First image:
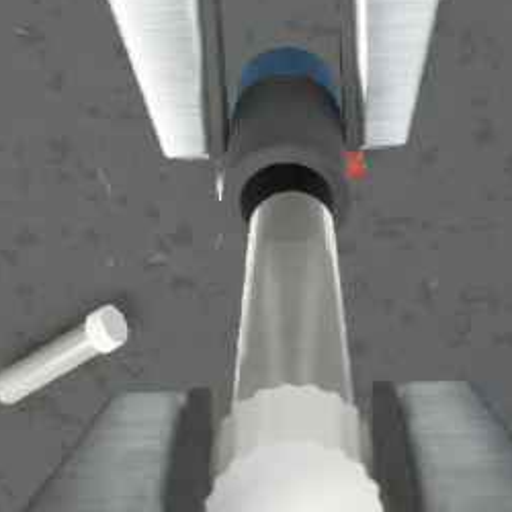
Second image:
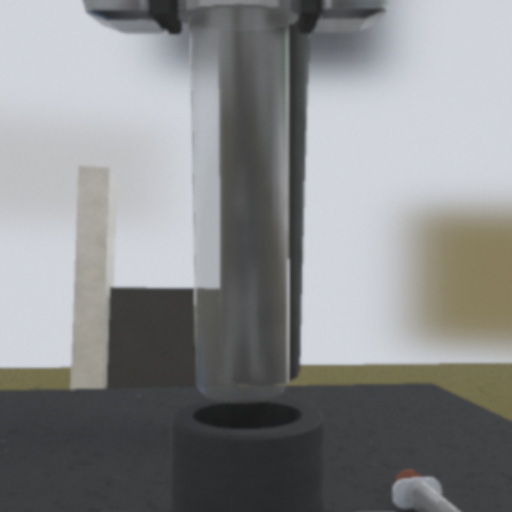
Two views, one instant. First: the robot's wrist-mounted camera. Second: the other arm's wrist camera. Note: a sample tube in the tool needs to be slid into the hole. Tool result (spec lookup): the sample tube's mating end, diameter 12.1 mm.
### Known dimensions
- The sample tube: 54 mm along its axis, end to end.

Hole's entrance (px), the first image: [286, 203]
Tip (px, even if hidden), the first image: [291, 227]
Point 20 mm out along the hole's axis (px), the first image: [285, 291]
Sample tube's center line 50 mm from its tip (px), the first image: [293, 481]
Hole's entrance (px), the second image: [247, 414]
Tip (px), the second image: [242, 387]
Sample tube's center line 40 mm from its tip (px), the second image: [239, 75]
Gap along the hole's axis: 2.8 mm
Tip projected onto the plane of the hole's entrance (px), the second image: [242, 409]
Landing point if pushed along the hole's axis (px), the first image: [291, 216]
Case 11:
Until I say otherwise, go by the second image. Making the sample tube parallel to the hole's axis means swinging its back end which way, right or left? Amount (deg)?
Right, 1°
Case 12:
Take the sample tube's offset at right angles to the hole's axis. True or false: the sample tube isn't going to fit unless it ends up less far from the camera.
True
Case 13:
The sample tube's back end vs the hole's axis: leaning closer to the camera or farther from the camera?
Closer
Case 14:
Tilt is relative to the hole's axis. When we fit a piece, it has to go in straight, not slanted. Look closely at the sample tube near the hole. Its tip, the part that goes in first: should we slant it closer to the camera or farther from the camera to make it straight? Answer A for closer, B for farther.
A
